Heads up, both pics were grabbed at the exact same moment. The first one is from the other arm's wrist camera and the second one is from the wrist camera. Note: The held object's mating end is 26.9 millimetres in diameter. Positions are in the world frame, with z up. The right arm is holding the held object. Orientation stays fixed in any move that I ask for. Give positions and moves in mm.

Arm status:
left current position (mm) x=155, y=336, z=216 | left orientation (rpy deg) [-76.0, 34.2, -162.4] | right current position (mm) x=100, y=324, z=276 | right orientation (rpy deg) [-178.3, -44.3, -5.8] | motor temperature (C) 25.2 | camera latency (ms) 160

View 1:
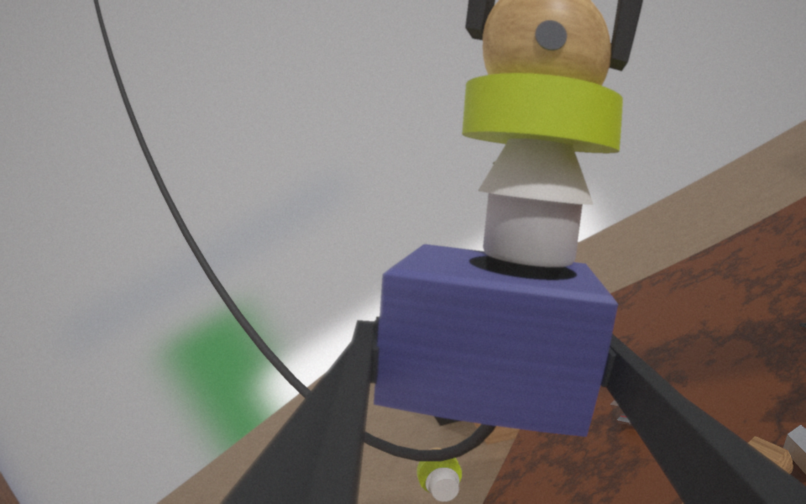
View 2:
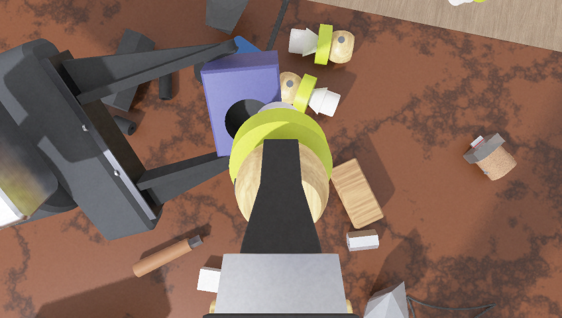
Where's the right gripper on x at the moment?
100 mm
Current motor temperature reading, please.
25.2 C
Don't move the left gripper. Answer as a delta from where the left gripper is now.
x=0, y=0, z=0
